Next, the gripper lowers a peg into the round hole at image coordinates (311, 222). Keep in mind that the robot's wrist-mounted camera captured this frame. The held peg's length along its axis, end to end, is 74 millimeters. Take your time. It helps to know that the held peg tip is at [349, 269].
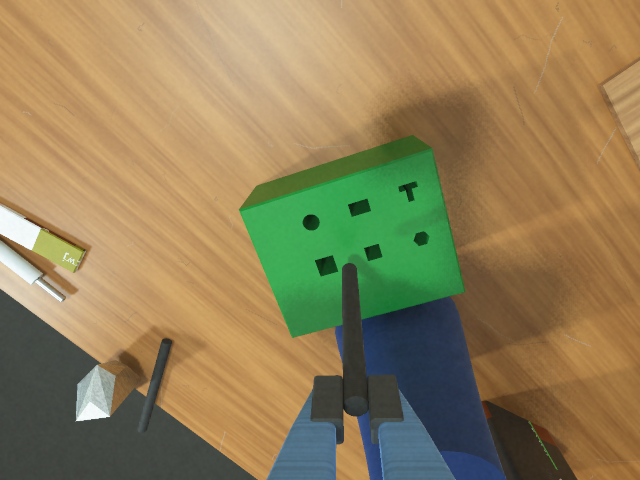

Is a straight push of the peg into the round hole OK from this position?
No. Shift the peg 15.9 mm left and 14.6 mm toward the camera. Then push it straight in.
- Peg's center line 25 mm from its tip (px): [350, 301]
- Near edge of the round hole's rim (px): [311, 214]
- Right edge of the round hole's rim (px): [319, 222]
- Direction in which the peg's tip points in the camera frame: [0.05, -0.36, 0.93]
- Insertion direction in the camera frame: [0.03, -0.36, 0.93]
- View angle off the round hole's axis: 19 degrees
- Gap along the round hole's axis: 14.1 mm
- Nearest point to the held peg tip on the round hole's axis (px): [309, 234]
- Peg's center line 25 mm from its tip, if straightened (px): [352, 300]
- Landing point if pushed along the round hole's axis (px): [348, 255]
